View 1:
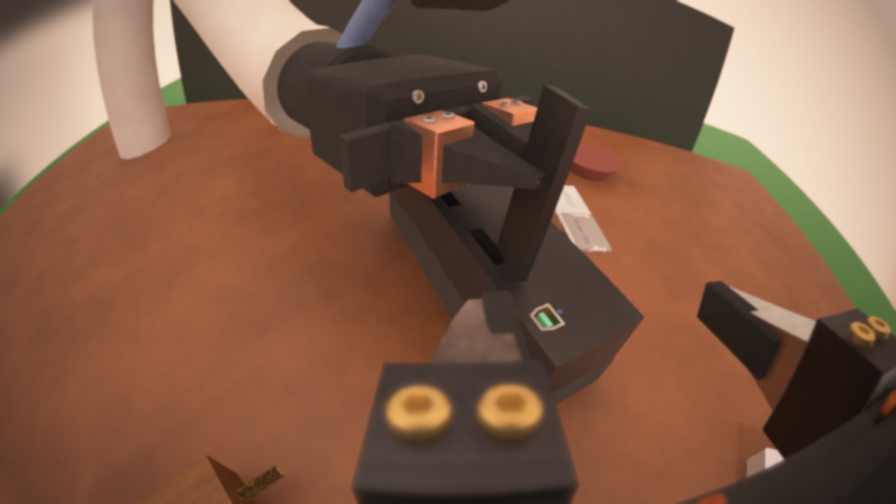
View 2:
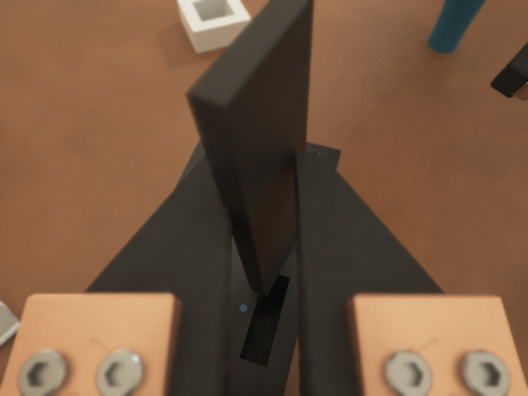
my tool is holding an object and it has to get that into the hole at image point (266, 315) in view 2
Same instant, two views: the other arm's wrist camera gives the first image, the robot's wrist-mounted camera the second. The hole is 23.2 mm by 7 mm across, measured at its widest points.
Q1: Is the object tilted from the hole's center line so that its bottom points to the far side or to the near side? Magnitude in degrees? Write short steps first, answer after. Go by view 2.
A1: Bottom at [276, 260]
50 mm back along its center line: [265, 140]
If it were straight, that would be at [293, 145]
The difference has a component of 2.4 px to the far side
At about 5.15 px/mm, that's 2.4 / 5.15 = 0.5 mm
Its top leans asin(0.5 / 50) = 1° that way, so its bottom points to the near side
=> 1 degree to the near side

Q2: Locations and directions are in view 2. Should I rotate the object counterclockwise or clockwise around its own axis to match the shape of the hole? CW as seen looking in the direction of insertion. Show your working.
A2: Across its bottom, its midline runs from [269, 256] to [284, 263]
Matched to the hole, that would run from [268, 258] to [285, 262]
So it's rolled about 12° clockwise
=> Counterclockwise

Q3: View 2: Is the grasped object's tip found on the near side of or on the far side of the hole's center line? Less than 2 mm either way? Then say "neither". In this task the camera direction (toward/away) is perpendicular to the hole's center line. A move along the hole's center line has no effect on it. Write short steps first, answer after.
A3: View 2: bottom at [276, 260], hole at [266, 315]
View 1: bottom at [510, 263], hole at [488, 245]
Let g be the gap along the axis, d the offset away from view 2's camera, and s the offset to the right in view 2
s ≈ 0.8 mm
In view 2 it looks 14.8 mm out along the axis: 0.2 g + 0.98 d - 0.02 s = 14.8
In view 1 it looks -5.0 mm out along the axis: 0.76 g - 0.44 d - 0.47 s = -5.0
Solving: g = 2.4 mm, d = 14.6 mm
=> Far side

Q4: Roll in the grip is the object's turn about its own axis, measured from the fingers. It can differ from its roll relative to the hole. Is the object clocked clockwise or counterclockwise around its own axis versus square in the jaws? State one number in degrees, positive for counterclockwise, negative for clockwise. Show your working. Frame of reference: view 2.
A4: Across its bottom, its midline runs from [269, 256] to [284, 263]
Square in the fingers, that would run from [268, 260] to [285, 259]
So it's rolled about 29° clockwise
=> -29

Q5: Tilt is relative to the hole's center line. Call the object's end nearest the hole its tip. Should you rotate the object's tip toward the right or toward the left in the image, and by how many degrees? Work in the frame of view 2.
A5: Toward the left, 5°
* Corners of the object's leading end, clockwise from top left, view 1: [496, 246], [506, 245], [526, 281], [515, 282]
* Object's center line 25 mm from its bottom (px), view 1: [529, 210]
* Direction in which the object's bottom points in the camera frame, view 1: [-0.16, 0.76, 0.63]
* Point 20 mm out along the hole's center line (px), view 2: [268, 295]
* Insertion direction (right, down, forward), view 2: [-0.02, 0.50, 0.87]
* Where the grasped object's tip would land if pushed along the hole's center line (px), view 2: [276, 263]
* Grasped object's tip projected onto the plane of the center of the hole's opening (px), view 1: [509, 267]

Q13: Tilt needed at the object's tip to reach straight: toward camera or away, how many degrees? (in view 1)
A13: Away, 3°

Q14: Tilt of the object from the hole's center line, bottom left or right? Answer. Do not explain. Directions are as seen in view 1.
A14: Left

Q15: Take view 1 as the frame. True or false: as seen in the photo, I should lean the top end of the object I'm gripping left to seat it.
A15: True

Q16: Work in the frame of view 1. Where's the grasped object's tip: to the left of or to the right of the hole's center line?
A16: Right

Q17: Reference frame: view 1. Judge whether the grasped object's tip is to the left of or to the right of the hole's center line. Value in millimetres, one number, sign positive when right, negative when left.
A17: 10.6
